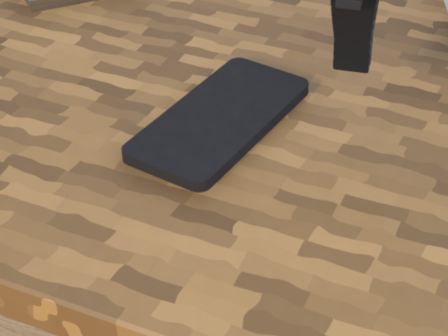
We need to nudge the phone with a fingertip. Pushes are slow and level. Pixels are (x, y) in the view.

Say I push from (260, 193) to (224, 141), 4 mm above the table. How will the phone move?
It slides, and turns clockwise by about 15° (seen from above).
